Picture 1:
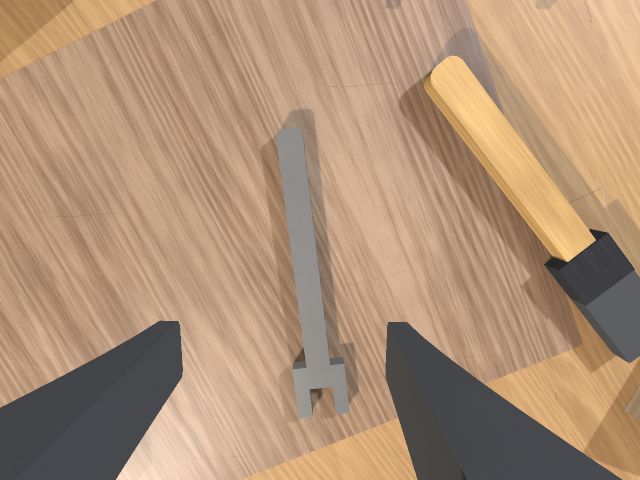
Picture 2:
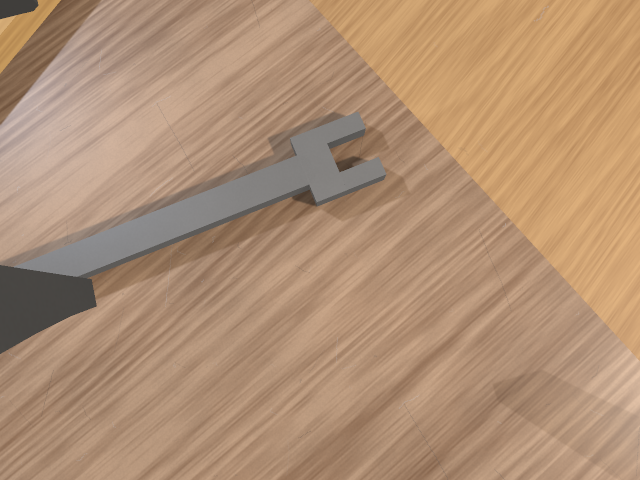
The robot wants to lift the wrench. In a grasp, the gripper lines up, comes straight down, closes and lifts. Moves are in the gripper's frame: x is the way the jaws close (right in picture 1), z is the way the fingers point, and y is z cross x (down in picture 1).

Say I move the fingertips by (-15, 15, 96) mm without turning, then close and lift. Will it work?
Yes.

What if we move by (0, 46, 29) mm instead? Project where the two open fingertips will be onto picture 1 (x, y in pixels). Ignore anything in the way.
(216, 421) and (368, 422)

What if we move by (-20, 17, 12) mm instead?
(139, 377) and (318, 378)
